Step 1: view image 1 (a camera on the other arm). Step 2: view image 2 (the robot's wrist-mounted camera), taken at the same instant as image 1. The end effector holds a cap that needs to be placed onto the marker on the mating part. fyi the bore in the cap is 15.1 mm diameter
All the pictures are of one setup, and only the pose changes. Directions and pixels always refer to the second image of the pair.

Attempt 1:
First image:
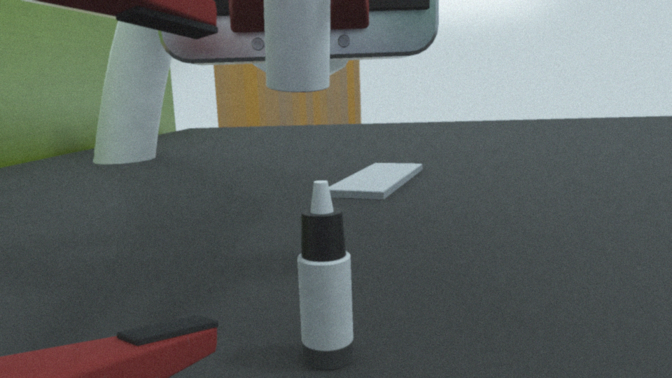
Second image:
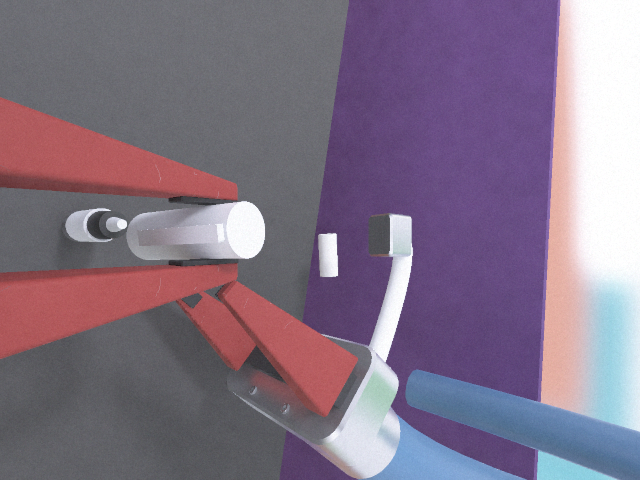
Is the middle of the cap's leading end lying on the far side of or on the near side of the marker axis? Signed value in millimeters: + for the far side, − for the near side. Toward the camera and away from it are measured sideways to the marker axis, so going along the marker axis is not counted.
-1.4
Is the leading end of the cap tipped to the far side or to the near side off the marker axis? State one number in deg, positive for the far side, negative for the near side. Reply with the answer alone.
-11
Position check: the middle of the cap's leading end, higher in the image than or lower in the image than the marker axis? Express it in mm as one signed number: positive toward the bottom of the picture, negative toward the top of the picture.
+5.3
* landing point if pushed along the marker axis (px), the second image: (119, 236)

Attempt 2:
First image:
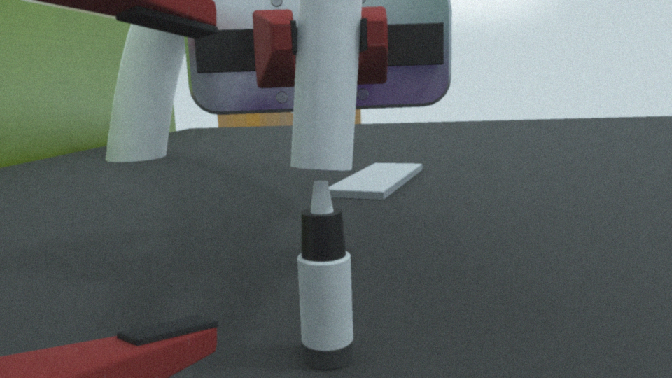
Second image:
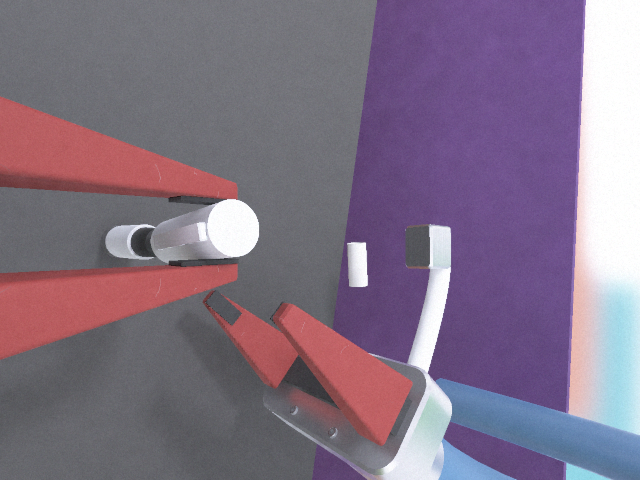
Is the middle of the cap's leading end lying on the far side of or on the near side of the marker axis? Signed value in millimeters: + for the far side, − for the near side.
-0.3
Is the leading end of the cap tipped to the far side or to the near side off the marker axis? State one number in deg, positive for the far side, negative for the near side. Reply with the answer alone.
+5
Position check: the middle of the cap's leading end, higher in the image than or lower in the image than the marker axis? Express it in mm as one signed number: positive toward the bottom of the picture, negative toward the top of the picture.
-0.3
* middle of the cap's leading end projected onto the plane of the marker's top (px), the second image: (168, 241)
